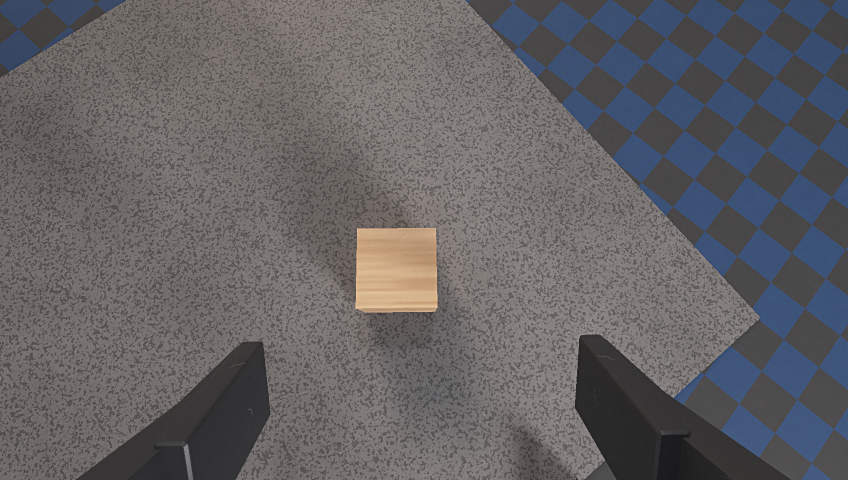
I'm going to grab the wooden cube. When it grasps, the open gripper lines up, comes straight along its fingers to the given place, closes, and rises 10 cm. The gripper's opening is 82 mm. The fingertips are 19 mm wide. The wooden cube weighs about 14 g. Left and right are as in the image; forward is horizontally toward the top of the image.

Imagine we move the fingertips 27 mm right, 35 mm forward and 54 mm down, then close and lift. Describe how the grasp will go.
A finger hits the wooden cube on the way in.
